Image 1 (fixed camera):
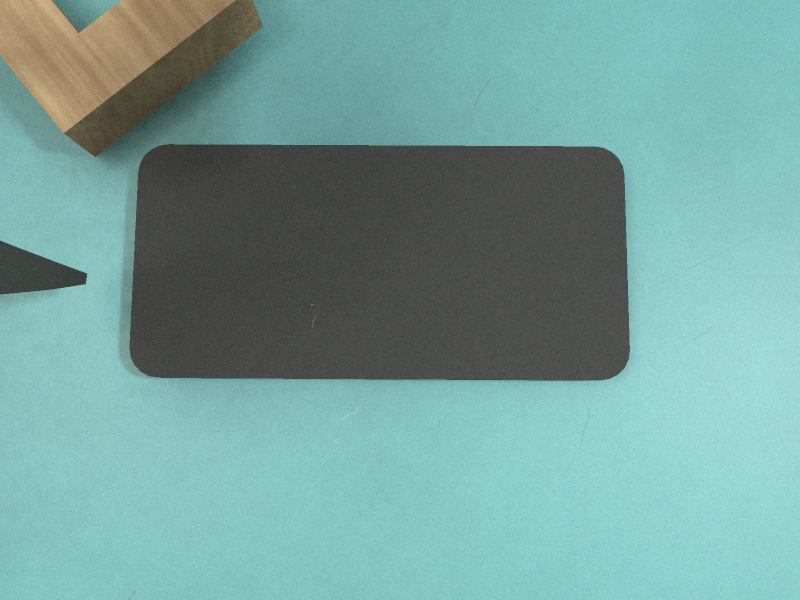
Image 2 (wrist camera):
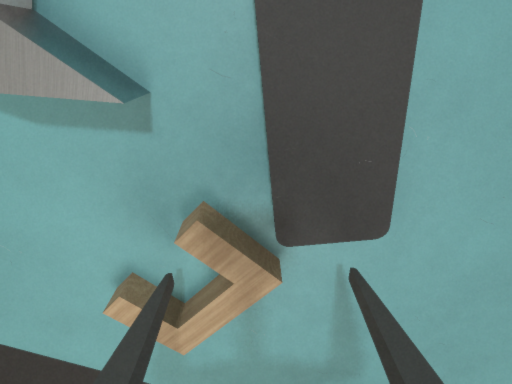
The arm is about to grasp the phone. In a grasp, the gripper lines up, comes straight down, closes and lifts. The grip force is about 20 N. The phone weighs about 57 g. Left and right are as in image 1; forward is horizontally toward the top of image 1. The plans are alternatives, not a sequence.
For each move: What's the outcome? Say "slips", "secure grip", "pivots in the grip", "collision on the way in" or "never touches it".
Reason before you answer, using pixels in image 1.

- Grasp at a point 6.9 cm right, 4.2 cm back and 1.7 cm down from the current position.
Open fingertips: (343, 436) and (373, 88)
Their height above the table: 0.5 cm
Way in: clear.
The fingers overlap it by 0.3 cm from their tips.
Width at the pads: 6.5 cm
Once gripped, the pads press on it head-on.
Weight: about 57 g
Center of mass: (380, 262), 0.6 cm horizontally from the middle of where it's gripped
The pads can hold that.
Answer: secure grip

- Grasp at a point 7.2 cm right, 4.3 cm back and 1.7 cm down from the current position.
Open fingertips: (357, 440) and (386, 91)
Their height above the table: 0.5 cm
Way in: clear.
The fingers overlap it by 0.3 cm from their tips.
Width at the pads: 6.5 cm
Once gripped, the pads press on it about 5° from head-on.
Weight: about 57 g
Center of mass: (380, 262), 0.2 cm horizontally from the middle of where it's gripped
The pads can hold that.
Answer: secure grip

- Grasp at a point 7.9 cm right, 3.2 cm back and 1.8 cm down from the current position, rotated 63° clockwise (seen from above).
Open fingertips: (230, 288) and (554, 159)
Their height above the table: 0.4 cm
Way in: a finger hits the phone at (560, 146).
Answer: collision on the way in

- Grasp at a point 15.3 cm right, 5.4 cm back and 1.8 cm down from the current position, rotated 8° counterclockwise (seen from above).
Open fingertips: (645, 127) and (678, 479)
Their height above the table: 0.4 cm
Way in: clear.
Between the pads: nothing. They close 0.4 cm to the side of it.
Answer: never touches it

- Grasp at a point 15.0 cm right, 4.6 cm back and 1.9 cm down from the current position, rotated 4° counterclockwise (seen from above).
Open fingertips: (654, 448) and (643, 101)
Their height above the table: 0.3 cm
Way in: clear.
Between the pads: nothing. They close 0.3 cm to the side of it.
Answer: never touches it
